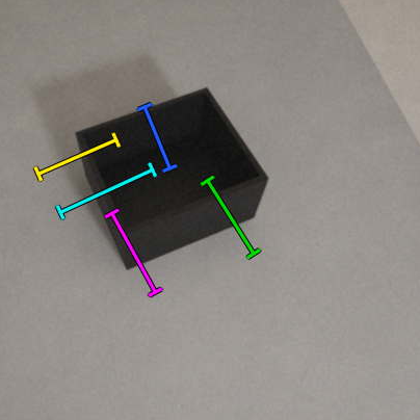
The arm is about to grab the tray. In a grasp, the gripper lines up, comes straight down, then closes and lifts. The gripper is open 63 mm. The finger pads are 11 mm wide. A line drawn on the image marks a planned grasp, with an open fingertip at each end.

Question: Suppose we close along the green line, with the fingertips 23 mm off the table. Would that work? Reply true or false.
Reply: true
